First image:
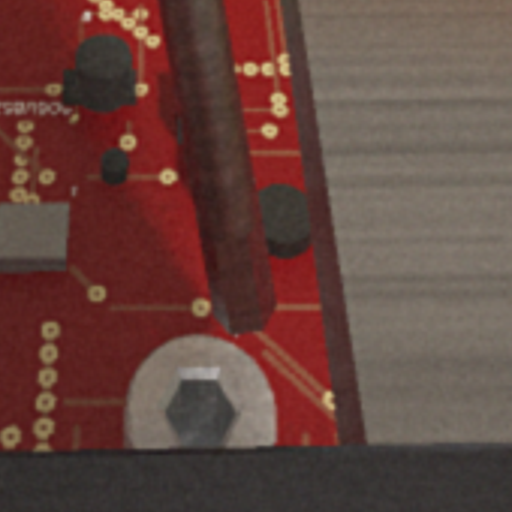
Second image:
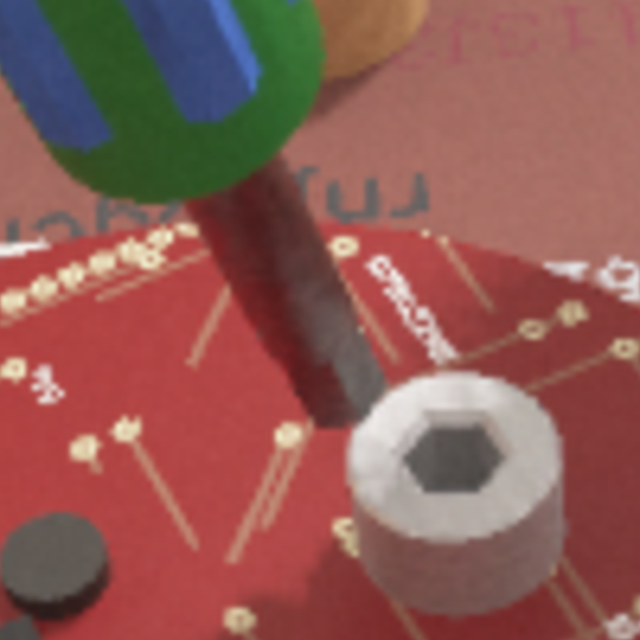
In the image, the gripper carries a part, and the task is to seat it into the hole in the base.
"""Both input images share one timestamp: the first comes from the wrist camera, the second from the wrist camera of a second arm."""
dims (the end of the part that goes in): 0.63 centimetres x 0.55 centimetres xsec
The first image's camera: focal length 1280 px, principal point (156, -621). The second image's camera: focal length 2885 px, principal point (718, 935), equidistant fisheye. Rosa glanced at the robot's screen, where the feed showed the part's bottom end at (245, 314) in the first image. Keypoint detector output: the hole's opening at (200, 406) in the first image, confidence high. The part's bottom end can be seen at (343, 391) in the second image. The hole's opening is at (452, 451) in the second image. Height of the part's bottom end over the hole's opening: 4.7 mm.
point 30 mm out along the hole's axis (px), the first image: (208, 156)
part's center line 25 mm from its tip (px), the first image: (202, 69)
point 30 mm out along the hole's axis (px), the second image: (419, 121)
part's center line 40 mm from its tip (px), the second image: (178, 73)
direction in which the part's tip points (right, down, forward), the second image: [0.10, 0.25, 0.96]
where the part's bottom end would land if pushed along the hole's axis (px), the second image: (349, 437)
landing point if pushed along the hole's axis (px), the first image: (244, 349)
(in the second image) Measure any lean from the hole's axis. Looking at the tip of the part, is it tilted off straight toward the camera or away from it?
Away
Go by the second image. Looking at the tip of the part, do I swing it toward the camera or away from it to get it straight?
Toward
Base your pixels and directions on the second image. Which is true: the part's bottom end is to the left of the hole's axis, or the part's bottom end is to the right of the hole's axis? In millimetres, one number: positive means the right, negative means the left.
-7
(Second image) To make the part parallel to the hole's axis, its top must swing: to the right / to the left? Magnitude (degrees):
right, 9°
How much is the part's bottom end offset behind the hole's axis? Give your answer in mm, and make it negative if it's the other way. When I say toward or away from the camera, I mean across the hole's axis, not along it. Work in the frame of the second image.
+2
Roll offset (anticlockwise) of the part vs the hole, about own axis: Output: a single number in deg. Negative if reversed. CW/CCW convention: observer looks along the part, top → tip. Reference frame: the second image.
0
